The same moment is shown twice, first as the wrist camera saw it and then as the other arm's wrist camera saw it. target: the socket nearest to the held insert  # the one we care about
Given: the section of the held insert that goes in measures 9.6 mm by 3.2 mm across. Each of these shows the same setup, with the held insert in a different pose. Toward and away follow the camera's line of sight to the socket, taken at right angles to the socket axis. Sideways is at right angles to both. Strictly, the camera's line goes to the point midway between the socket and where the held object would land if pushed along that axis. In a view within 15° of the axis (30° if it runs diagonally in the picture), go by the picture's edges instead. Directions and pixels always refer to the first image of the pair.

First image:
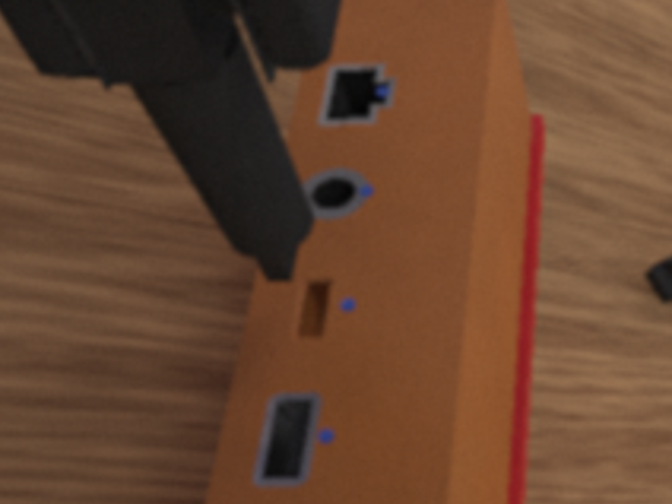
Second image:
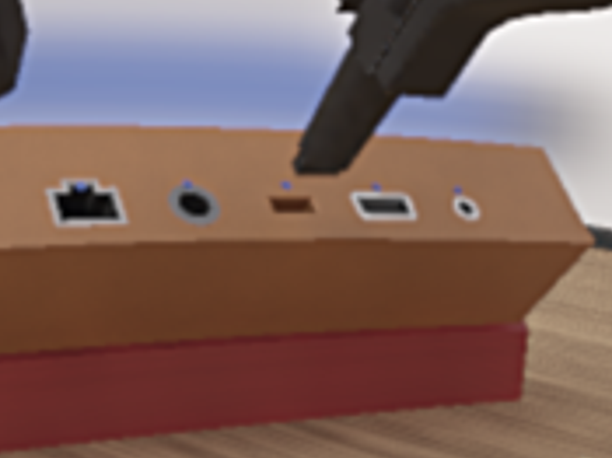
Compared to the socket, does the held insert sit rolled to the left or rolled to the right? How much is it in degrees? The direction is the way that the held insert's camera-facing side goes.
0°

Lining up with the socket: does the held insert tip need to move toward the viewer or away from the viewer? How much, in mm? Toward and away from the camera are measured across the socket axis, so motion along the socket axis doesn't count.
0 mm

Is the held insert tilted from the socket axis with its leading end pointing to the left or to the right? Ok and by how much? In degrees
0°

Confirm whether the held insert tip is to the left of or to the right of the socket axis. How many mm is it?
0 mm

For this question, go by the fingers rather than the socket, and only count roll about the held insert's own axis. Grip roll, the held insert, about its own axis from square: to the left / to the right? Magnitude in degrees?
0°

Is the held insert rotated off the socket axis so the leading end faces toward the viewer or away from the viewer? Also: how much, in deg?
0°
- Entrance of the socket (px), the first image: [312, 307]
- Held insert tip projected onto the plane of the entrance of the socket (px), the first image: [312, 307]

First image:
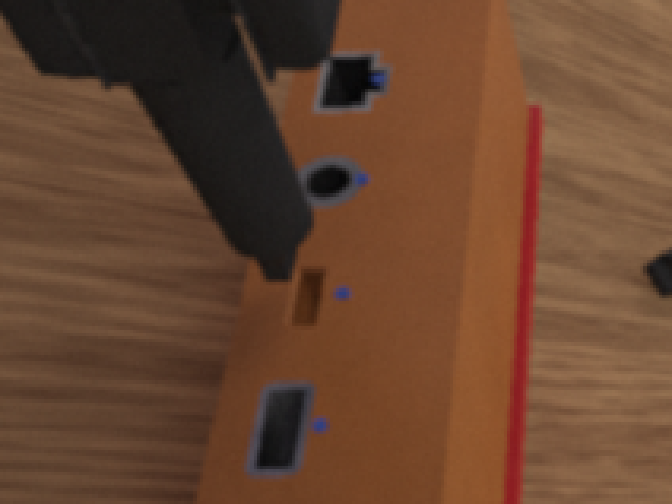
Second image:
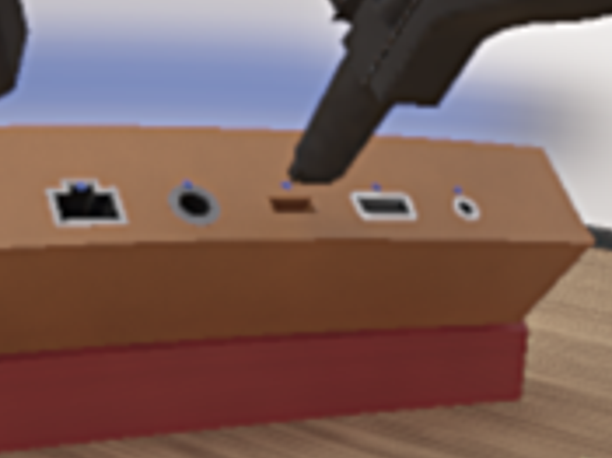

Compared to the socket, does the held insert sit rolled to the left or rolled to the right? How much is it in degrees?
0°

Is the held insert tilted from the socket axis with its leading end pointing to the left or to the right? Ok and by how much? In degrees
0°

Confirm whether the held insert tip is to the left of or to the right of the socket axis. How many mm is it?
0 mm

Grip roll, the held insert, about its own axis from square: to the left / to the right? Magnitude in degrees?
0°

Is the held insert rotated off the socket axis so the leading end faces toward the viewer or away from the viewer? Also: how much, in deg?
0°
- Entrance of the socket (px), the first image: [306, 296]
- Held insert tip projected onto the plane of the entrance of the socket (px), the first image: [306, 296]

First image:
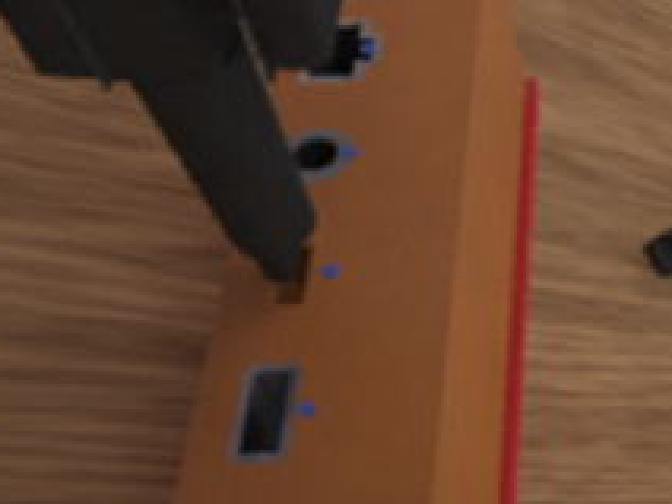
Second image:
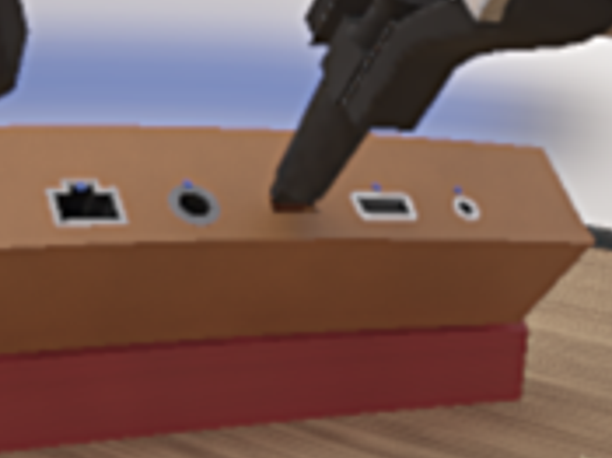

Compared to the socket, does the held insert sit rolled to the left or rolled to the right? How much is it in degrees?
Left, 4°

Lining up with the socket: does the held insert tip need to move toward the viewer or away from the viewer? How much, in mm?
Toward, 1 mm

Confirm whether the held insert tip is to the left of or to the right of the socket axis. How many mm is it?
Right, 1 mm

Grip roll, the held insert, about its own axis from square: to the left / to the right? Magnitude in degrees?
Left, 4°

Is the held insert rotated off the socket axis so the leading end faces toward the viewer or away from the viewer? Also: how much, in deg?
Toward, 1°
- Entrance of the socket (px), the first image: [292, 273]
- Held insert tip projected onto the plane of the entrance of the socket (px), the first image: [293, 265]

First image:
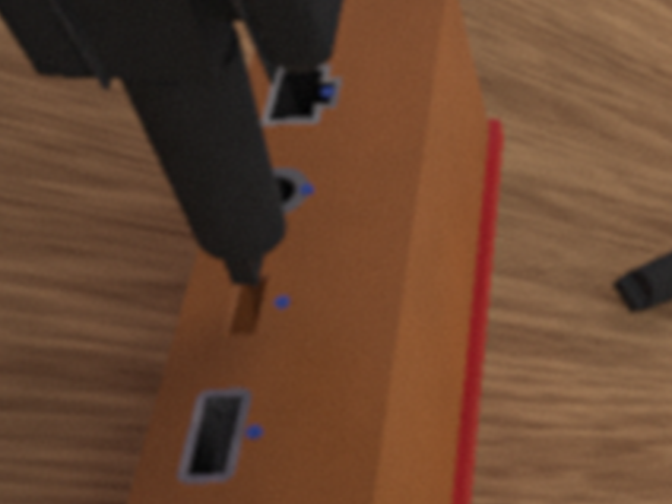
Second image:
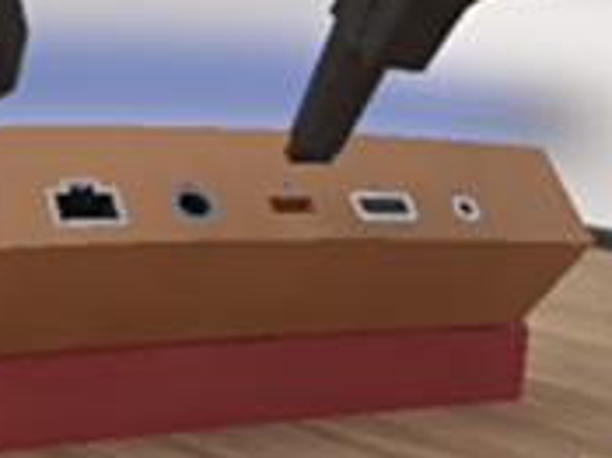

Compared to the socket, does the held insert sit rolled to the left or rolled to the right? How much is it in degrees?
0°

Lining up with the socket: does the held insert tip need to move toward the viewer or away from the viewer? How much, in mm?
Away, 3 mm

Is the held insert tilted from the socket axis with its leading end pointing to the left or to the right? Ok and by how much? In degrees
Left, 6°

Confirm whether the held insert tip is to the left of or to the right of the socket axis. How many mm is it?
Right, 3 mm
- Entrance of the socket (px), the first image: [246, 304]
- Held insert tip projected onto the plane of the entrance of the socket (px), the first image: [277, 306]

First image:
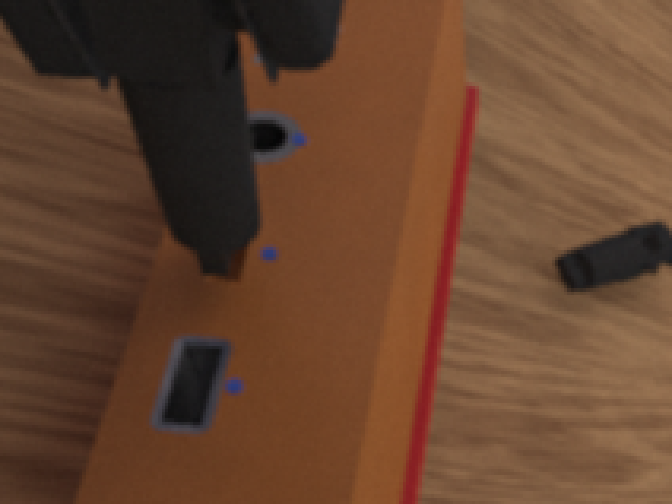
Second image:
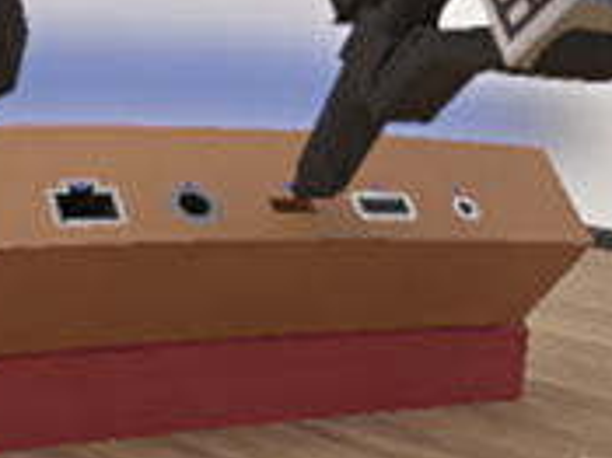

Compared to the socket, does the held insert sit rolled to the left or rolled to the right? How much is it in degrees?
Right, 2°

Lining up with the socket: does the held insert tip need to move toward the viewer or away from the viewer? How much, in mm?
Away, 3 mm

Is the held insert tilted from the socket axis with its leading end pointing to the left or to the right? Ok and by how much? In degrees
Left, 4°

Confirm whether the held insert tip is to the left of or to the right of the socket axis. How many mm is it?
Left, 1 mm

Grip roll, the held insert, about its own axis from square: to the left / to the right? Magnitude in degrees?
0°

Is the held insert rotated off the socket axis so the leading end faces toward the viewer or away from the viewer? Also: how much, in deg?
Away, 2°
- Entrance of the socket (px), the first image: [230, 251]
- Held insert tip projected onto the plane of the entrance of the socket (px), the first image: [227, 266]
